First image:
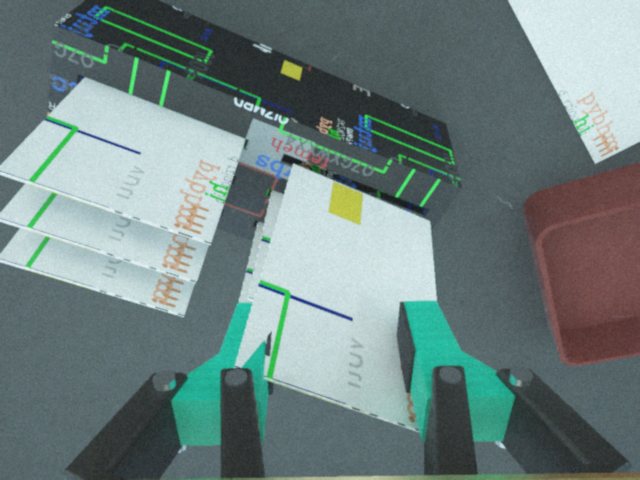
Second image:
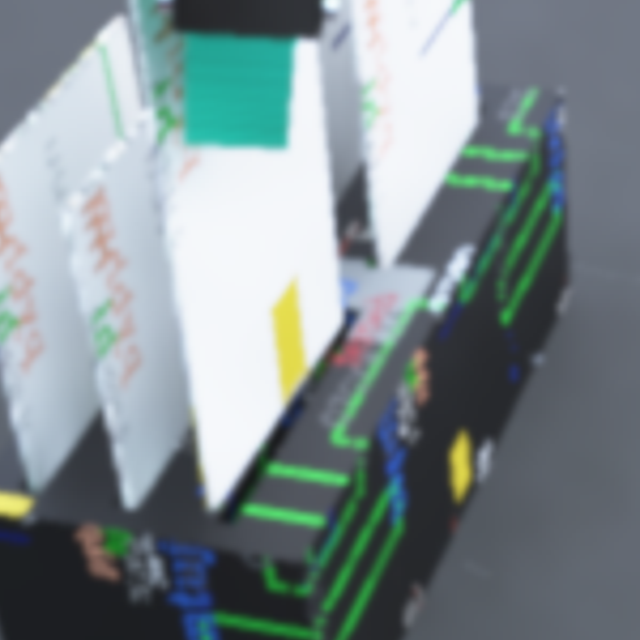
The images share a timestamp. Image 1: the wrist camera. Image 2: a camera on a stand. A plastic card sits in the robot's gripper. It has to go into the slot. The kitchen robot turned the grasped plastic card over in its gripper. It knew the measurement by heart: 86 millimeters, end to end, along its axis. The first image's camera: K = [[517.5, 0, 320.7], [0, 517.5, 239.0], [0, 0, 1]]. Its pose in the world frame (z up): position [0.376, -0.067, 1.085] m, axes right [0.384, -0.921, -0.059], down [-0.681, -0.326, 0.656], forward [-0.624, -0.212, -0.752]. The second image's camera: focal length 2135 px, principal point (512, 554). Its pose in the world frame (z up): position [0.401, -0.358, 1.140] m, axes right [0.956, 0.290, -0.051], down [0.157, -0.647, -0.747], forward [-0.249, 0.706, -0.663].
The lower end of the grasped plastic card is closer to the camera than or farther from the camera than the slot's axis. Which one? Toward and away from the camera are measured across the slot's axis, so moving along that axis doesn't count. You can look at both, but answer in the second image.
closer
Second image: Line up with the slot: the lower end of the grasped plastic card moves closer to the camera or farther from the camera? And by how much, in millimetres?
2.1 mm farther
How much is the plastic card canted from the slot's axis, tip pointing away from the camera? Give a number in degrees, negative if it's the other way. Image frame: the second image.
-3
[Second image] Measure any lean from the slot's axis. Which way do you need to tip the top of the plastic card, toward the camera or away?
toward
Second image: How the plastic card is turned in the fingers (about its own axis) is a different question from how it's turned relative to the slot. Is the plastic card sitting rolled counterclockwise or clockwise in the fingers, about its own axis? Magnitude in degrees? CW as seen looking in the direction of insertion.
23 deg clockwise
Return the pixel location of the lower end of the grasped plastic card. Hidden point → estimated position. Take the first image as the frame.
(362, 193)
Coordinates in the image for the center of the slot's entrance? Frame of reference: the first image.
(356, 186)
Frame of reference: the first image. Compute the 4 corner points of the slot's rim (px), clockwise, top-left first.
(284, 155), (428, 210), (423, 216), (281, 162)
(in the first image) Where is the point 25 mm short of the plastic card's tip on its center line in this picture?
(359, 238)
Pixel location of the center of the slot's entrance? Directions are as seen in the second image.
(291, 409)
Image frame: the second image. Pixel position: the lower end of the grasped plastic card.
(278, 410)
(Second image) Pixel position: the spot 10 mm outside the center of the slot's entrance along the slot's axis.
(283, 358)
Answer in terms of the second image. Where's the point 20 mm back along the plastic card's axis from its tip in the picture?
(265, 303)
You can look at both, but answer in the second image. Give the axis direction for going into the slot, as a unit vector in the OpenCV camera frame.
[0.05, 0.75, 0.66]
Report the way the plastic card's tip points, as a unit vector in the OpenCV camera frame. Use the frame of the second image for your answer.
[0.03, 0.78, 0.62]
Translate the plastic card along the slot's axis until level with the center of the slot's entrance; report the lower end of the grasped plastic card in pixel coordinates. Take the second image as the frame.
(280, 418)
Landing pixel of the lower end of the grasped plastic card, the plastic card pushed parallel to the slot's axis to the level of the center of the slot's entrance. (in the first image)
(362, 191)
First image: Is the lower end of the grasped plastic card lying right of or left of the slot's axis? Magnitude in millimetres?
2.1 mm right
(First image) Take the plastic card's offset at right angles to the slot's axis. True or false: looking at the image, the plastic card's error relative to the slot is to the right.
True
